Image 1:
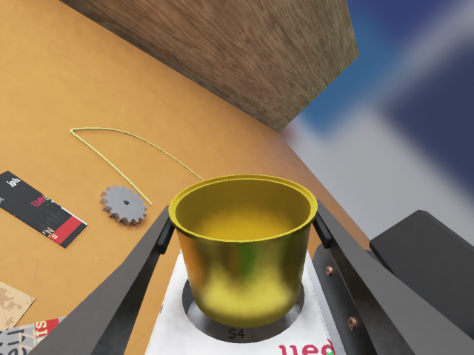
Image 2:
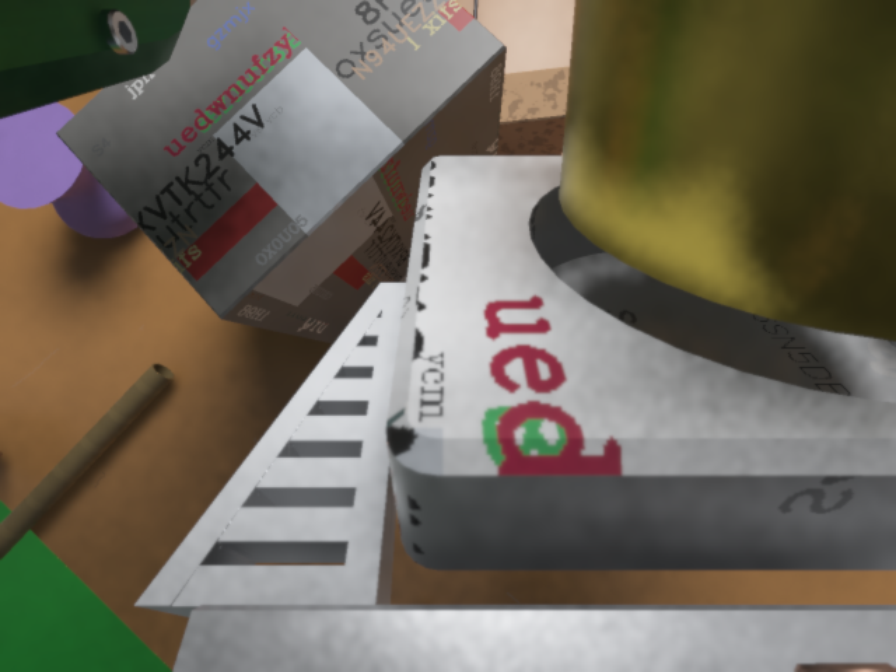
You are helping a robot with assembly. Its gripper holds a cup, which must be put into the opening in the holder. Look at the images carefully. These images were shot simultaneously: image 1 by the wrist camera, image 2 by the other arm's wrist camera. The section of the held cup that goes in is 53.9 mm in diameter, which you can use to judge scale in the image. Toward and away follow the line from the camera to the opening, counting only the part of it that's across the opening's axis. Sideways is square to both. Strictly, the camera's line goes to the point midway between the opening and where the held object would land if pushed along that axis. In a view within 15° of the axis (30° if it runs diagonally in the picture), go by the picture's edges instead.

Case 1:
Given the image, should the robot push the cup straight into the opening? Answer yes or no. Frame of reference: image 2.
Yes. It's lined up and straight, so slide it straight in.
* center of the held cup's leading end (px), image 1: [245, 280]
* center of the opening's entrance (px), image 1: [242, 287]
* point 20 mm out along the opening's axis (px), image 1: [241, 255]
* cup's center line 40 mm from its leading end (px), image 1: [242, 210]
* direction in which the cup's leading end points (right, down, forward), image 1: [0.04, 0.93, 0.36]
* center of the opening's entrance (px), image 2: [749, 238]
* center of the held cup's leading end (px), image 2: [768, 211]
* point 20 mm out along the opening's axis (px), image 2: [830, 73]
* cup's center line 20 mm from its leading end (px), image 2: [862, 22]
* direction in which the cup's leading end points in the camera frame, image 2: [0.00, 0.77, 0.63]
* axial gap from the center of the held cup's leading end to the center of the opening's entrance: 4.7 mm
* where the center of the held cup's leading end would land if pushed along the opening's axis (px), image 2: [752, 243]
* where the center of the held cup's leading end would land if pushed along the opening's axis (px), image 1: [245, 288]

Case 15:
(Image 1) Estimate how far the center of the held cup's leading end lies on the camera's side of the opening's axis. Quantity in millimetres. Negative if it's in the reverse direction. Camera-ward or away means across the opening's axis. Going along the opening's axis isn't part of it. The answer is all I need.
+0.5
